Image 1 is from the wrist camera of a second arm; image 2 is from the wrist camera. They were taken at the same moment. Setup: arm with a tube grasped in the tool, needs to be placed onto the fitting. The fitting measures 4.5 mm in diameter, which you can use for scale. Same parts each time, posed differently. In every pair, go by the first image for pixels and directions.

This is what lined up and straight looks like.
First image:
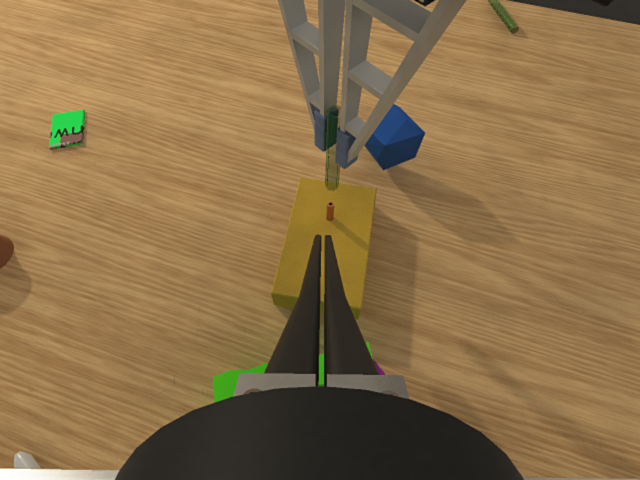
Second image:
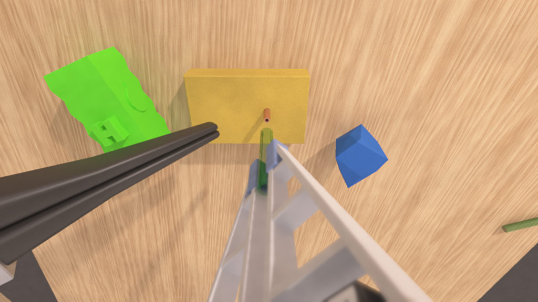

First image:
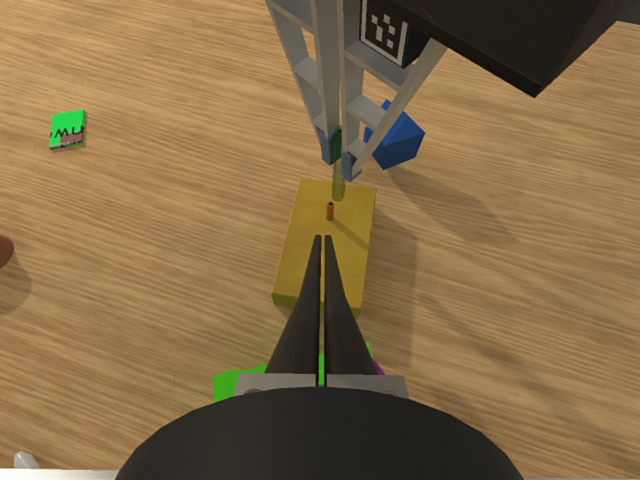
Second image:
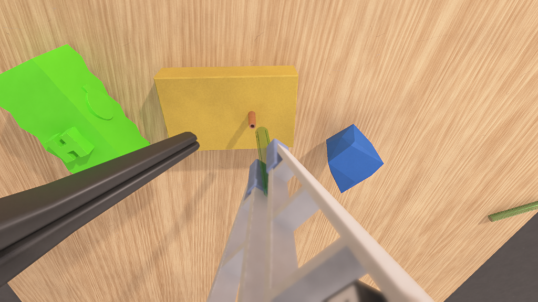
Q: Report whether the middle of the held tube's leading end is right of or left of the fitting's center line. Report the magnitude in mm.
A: right, 4 mm
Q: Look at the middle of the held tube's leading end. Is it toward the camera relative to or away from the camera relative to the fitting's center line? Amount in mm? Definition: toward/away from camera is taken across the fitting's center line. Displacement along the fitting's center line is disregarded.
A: away, 5 mm

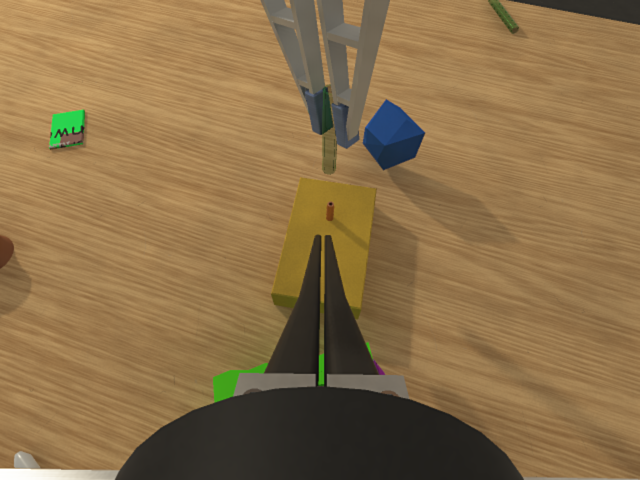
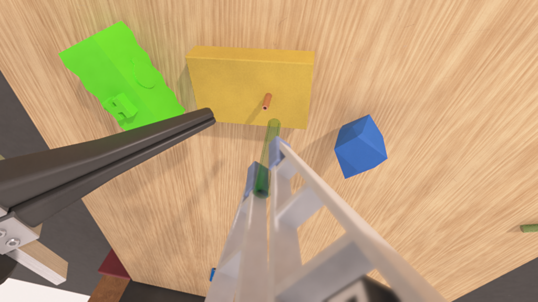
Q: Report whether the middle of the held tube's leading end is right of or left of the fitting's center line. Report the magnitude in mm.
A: left, 2 mm
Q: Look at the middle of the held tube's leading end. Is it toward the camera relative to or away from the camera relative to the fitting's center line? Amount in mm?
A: away, 9 mm

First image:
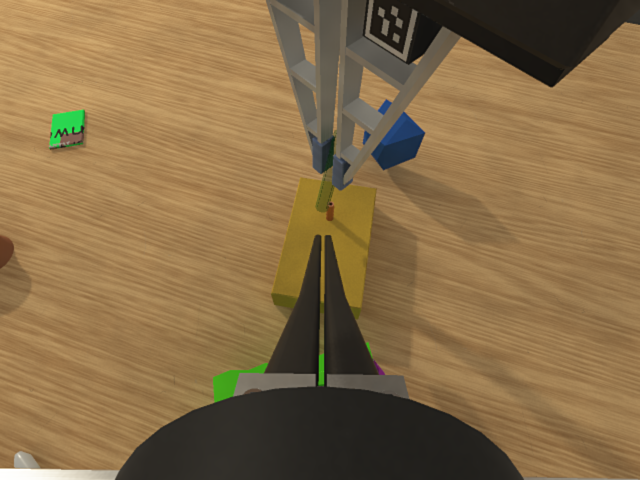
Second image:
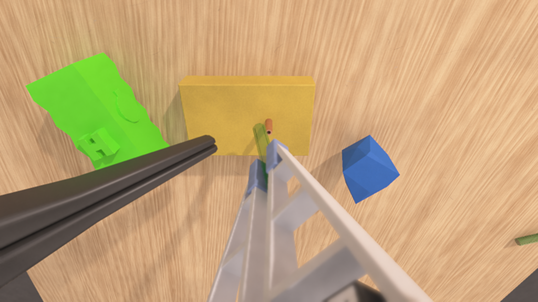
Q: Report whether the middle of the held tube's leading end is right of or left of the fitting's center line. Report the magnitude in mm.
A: left, 5 mm
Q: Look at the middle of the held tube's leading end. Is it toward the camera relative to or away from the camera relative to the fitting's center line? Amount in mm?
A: toward, 5 mm

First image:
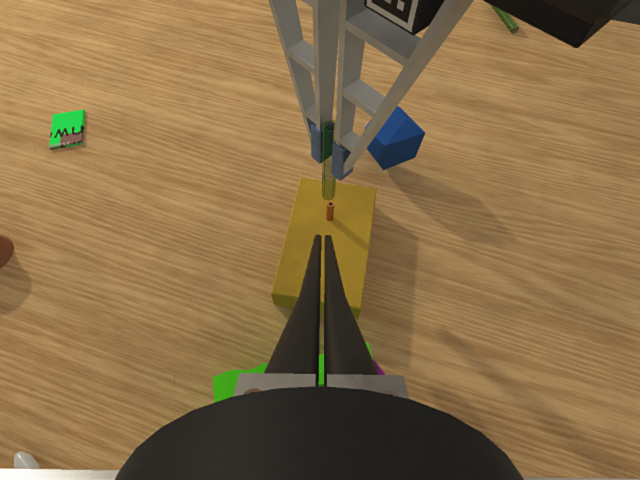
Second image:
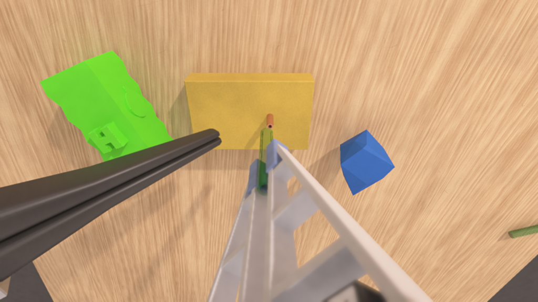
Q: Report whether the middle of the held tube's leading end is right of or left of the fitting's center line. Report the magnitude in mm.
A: left, 1 mm
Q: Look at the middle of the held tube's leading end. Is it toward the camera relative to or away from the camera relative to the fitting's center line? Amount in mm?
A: toward, 2 mm

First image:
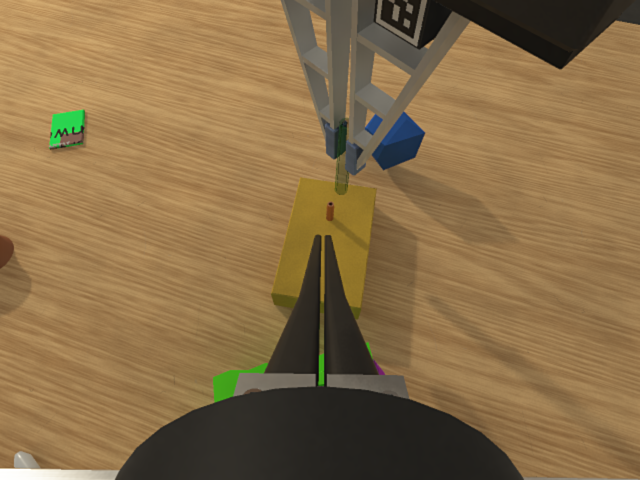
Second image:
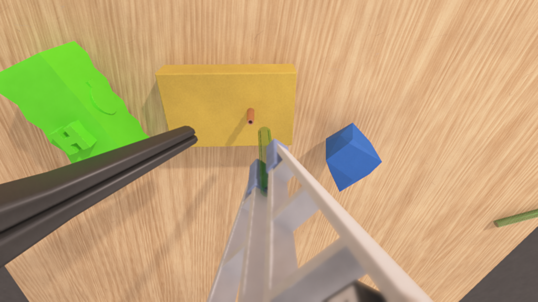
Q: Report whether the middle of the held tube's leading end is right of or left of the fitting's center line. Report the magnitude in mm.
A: right, 5 mm
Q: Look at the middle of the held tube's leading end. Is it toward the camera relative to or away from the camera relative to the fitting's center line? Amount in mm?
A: away, 7 mm
